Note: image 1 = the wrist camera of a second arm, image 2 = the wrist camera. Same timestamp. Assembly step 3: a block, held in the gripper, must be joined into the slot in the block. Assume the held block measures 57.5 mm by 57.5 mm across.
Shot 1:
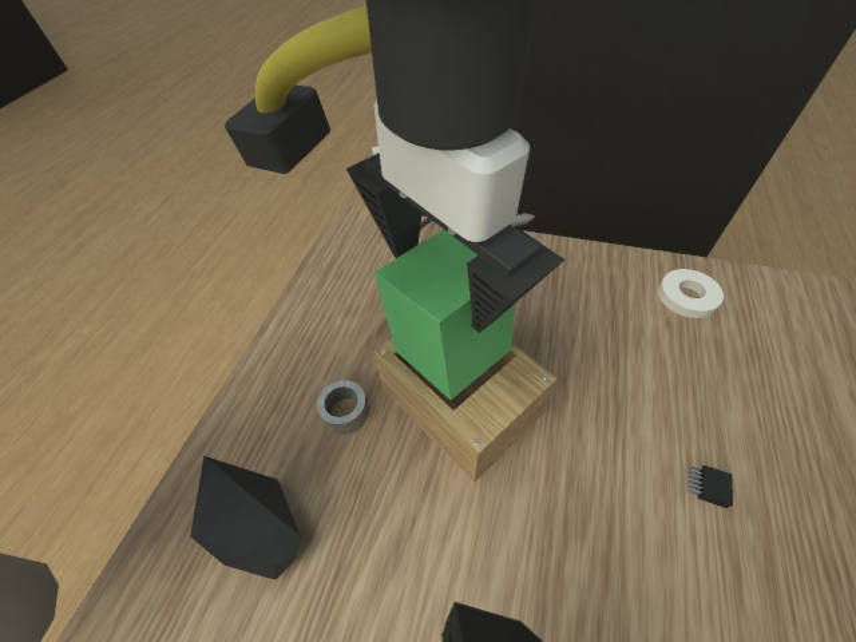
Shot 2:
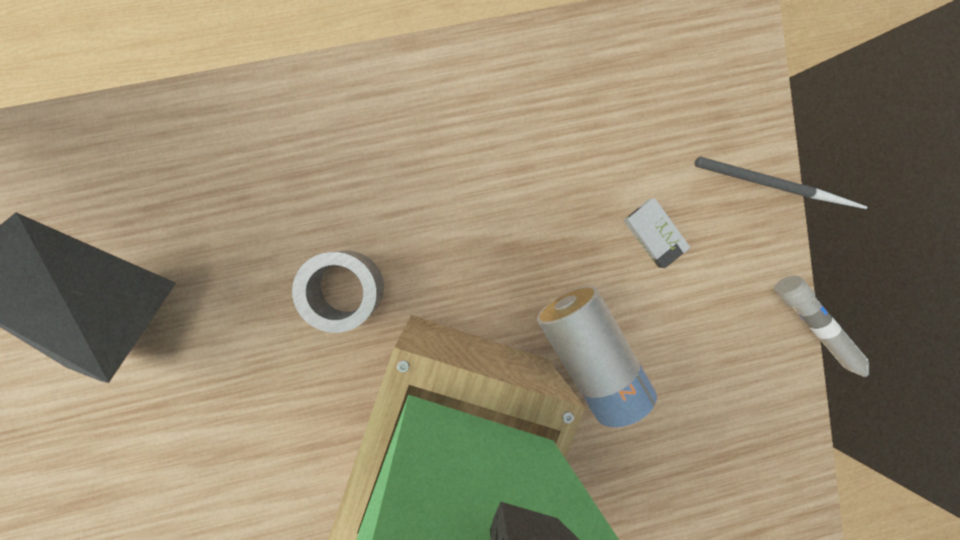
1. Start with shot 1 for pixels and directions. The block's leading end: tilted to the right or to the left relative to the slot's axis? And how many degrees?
Right, 4 deg
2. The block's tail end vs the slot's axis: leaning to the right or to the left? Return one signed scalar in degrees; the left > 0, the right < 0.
4
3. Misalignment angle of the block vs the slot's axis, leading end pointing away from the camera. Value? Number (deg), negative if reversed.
-4
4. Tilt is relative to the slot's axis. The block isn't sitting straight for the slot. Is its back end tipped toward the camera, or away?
Away
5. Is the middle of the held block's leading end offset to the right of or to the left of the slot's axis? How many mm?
Left, 1.1 mm
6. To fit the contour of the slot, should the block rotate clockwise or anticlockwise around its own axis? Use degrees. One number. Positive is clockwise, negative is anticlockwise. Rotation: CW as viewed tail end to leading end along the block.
-1
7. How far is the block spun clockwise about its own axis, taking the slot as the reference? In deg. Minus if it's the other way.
1
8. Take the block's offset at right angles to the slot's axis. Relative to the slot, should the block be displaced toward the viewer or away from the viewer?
Away from the viewer
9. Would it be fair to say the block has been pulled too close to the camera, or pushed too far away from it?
pulled
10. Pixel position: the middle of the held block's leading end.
(452, 350)
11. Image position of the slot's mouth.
(454, 354)
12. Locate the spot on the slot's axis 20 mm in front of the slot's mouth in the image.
(454, 338)
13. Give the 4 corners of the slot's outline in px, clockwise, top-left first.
(393, 353), (455, 307), (516, 355), (453, 410)
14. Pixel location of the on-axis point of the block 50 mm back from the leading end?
(446, 300)
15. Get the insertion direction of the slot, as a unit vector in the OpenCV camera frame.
[0.04, 0.60, 0.80]
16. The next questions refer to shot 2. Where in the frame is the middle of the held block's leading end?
(456, 492)
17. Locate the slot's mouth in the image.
(459, 481)
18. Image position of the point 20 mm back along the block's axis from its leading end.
(459, 531)
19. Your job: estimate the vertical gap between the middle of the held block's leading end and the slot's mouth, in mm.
6.6 mm
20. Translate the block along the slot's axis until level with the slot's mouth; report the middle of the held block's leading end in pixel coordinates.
(456, 480)
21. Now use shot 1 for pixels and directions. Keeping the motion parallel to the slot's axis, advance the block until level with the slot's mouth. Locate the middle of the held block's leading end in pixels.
(452, 355)
